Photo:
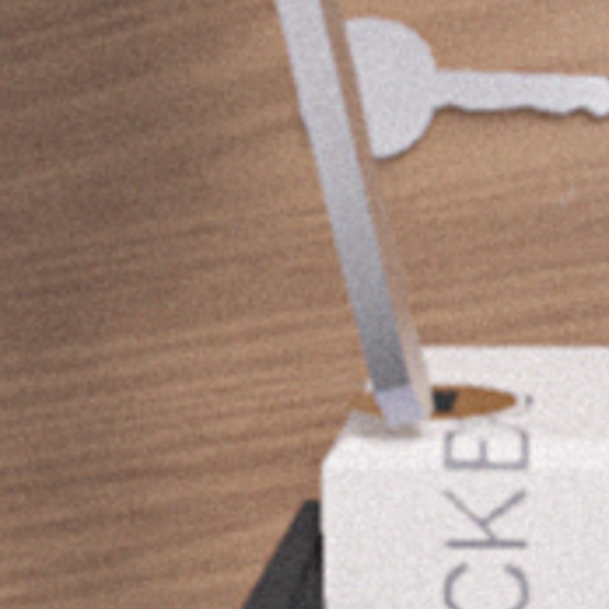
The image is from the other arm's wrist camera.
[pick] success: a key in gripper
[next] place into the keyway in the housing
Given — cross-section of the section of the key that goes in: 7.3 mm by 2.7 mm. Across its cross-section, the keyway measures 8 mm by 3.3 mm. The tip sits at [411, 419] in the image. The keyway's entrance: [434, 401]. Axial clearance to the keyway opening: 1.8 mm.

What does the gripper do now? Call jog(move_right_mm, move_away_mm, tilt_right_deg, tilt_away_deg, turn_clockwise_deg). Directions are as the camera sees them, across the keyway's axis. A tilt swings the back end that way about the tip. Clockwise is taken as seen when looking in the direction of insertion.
jog(1.7, 13.2, 13, -1, -4)
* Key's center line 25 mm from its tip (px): [325, 63]
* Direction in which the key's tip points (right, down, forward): [0.21, 0.96, 0.20]
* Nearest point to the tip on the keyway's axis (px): [434, 378]
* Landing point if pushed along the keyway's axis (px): [412, 443]
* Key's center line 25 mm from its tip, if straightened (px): [407, 54]
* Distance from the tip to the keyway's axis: 13.3 mm
